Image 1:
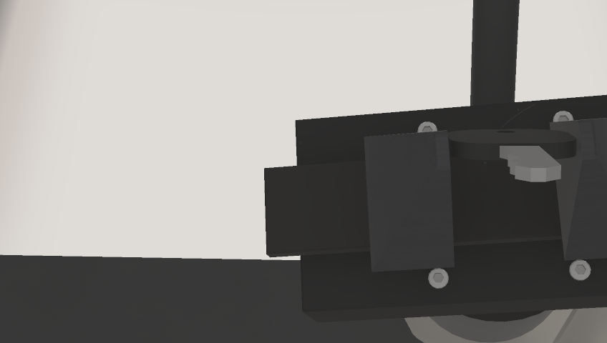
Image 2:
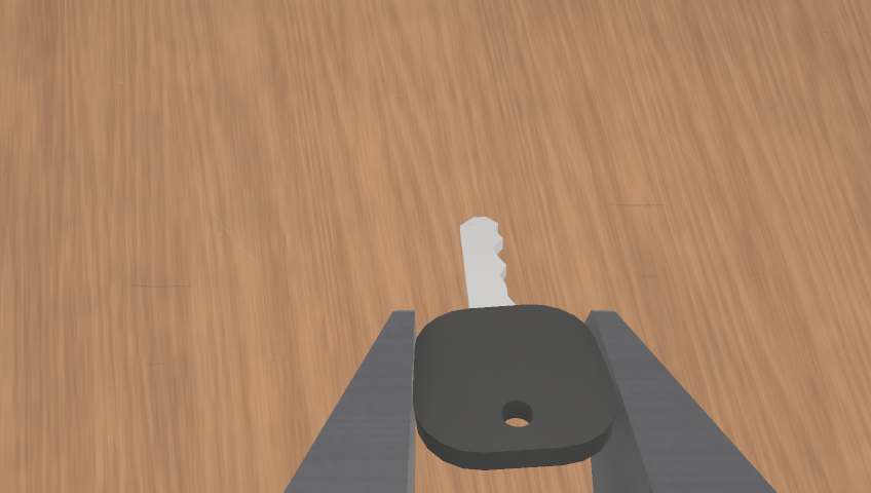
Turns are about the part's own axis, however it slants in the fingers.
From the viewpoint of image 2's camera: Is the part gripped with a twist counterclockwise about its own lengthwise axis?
yes

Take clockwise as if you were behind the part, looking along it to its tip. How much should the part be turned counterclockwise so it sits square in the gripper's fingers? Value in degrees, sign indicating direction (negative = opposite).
-4
